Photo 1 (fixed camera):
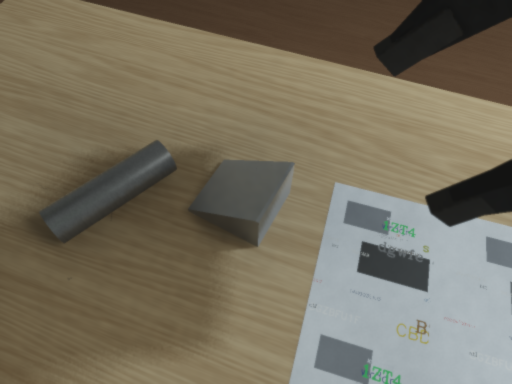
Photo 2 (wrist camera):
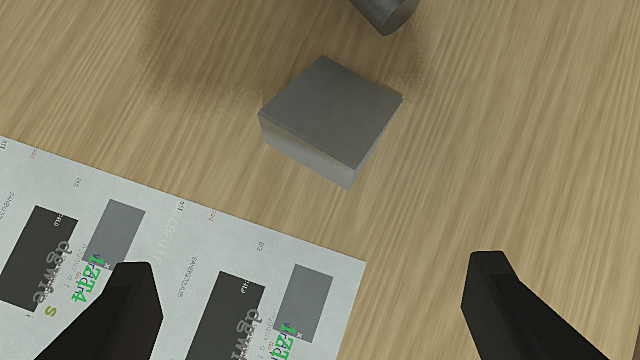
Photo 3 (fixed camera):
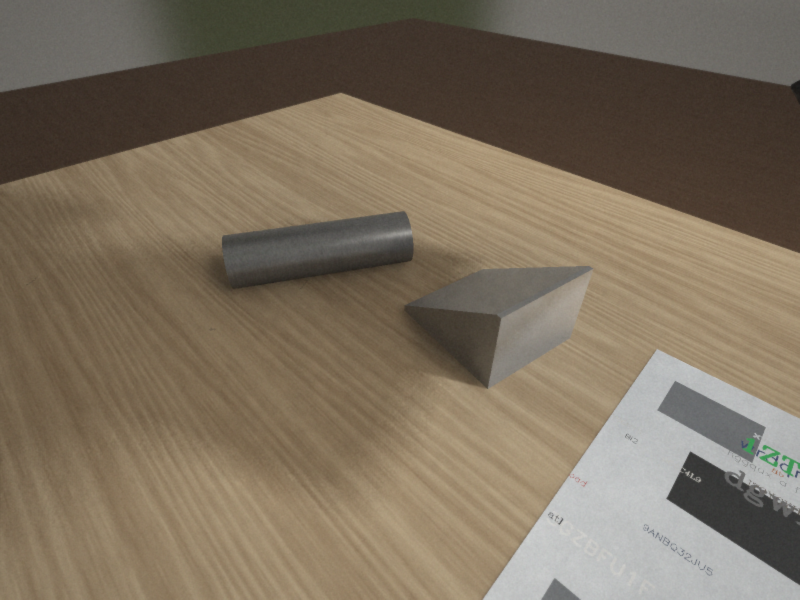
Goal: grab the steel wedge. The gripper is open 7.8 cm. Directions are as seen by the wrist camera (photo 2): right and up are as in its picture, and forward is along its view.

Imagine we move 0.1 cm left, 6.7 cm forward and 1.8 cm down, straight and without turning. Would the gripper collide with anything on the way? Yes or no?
No

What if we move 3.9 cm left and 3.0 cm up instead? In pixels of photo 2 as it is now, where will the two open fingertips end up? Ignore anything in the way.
(5, 170) and (314, 162)

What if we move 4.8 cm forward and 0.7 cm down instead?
(203, 278) and (424, 271)

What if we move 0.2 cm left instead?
(148, 290) and (454, 280)
